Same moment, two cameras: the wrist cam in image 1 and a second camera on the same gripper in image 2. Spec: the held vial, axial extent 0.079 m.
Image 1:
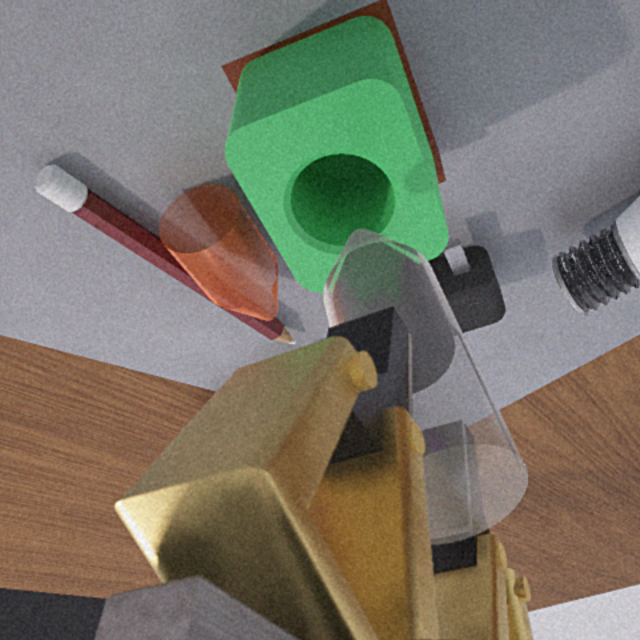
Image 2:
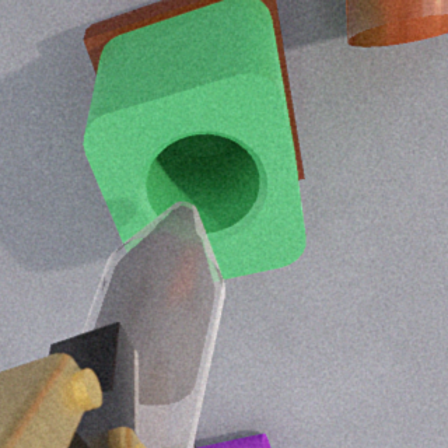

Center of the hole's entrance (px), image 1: (343,206)
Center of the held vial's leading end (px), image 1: (361,240)
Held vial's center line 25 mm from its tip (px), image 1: (382,299)
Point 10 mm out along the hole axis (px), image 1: (343,229)
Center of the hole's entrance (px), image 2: (202,191)
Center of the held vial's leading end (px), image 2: (184,213)
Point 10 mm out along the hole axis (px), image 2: (201,217)
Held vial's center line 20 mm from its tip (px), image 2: (166,277)
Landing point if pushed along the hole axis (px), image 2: (185,182)
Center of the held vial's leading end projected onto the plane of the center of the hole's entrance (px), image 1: (360,213)
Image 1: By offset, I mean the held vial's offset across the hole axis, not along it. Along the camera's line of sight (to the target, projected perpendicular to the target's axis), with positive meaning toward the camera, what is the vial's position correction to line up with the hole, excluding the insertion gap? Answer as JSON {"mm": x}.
{"mm": 2.0}
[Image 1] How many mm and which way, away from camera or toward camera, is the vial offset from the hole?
2.0 mm away from the camera.
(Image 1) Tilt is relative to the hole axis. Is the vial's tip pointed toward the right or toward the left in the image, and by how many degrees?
Toward the left, 9°
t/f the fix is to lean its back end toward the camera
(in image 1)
false
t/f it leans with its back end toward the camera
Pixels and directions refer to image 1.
true
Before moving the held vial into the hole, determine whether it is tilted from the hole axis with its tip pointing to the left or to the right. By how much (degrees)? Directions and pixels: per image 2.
9 deg right
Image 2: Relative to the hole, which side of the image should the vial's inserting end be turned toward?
Left
